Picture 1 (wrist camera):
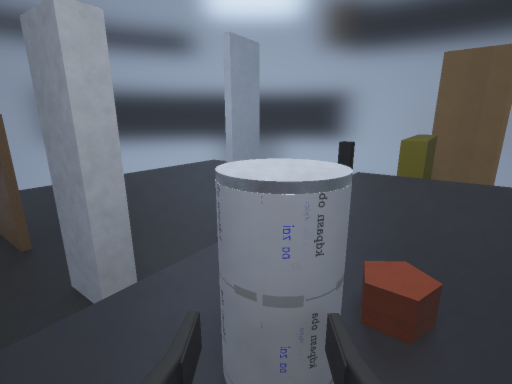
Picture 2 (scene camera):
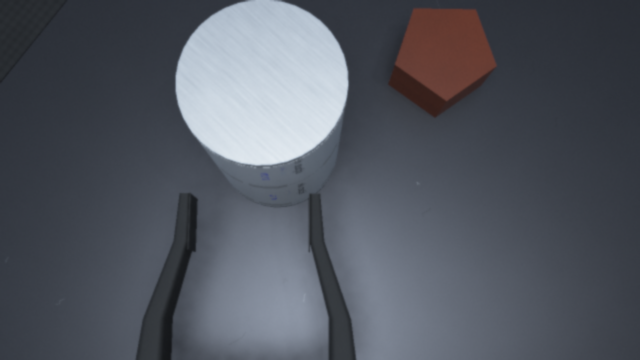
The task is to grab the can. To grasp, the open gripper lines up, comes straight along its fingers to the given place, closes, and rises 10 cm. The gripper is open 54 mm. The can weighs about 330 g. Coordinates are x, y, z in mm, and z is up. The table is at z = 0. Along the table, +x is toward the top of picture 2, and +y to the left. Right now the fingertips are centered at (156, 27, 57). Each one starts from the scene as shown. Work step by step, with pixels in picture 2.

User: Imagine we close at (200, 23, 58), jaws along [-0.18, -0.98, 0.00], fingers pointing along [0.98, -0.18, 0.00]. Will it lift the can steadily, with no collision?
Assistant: Open fingertips: (206, 96) and (316, 115)
Their height above the table: 58 mm
Way in: a finger hits the can at (304, 178).
Answer: No

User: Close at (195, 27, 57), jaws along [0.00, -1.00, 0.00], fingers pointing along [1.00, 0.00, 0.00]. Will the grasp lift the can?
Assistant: Open fingertips: (197, 115) and (309, 116)
Their height above the table: 57 mm
Way in: a finger hits the can at (309, 176).
Answer: No
